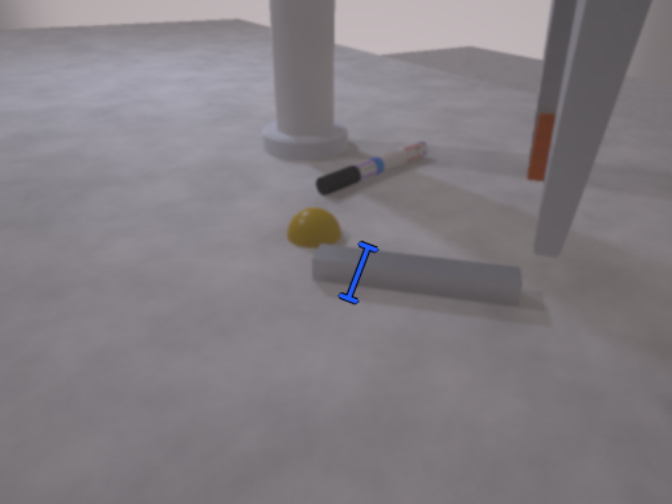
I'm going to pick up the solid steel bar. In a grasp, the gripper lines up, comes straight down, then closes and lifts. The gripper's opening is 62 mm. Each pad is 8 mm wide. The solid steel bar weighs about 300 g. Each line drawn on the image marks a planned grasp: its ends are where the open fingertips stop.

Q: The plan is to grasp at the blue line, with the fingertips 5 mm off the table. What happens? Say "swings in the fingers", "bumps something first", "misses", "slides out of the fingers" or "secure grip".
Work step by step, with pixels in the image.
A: Open fingertips: [348, 298] and [368, 246]
Way in: clear.
The fingers overlap it by 10 mm from their tips.
Width at the pads: 19 mm
Once gripped, the pads press on it head-on.
Weight: about 300 g
Center of mass: [414, 273], 35 mm horizontally from the middle of where it's gripped
The pads can hold that.
Answer: secure grip
